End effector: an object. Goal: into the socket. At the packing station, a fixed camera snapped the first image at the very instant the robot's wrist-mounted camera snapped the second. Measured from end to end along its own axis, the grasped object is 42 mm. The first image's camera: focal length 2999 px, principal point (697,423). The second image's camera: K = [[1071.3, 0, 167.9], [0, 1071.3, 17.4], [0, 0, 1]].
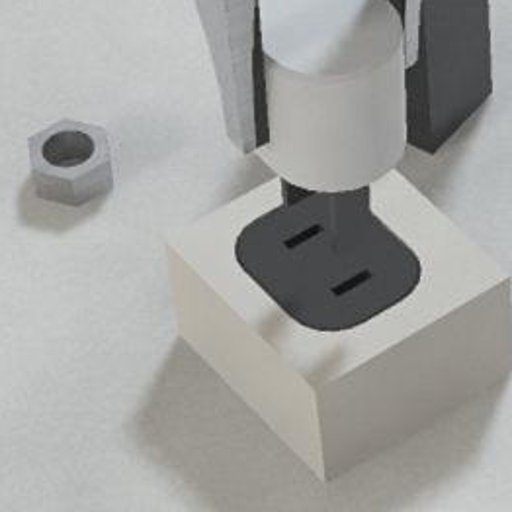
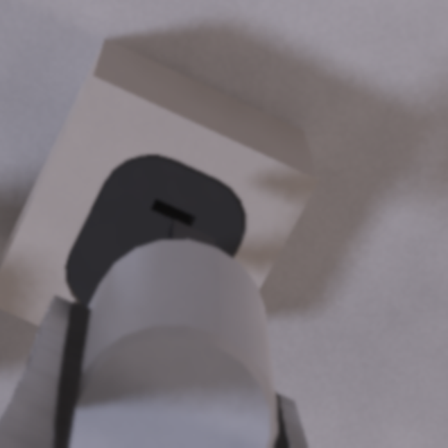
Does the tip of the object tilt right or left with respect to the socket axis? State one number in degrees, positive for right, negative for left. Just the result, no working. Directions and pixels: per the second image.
0

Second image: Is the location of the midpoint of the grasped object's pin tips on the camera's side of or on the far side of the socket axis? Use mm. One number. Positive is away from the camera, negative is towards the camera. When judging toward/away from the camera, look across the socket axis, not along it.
-2.5

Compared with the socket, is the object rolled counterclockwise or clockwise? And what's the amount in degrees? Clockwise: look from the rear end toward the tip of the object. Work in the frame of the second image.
0°

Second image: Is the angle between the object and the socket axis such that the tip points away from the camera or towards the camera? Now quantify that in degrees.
Away, 2°

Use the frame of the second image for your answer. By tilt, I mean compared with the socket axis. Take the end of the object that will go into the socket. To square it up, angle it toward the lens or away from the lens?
Toward the lens
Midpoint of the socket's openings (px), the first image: (327,259)
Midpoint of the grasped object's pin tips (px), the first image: (327,221)
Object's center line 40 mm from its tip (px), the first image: (315,24)
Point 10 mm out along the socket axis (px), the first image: (323,214)
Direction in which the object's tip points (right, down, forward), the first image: [-0.05, 0.64, 0.77]
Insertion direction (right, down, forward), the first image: [-0.02, 0.64, 0.76]
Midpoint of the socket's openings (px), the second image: (155,248)
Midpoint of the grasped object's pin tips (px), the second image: (172,270)
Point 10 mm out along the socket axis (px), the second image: (152,279)
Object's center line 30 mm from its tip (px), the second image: (165,386)
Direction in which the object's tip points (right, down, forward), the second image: [0.03, -0.20, 0.98]
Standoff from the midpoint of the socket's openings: 12.0 mm
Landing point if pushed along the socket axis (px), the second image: (173,233)
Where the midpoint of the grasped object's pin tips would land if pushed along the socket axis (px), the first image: (332,276)

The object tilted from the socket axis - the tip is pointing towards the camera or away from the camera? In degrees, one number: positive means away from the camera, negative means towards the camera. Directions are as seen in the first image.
+1

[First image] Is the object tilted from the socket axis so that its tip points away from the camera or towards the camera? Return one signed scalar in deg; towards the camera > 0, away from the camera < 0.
-1
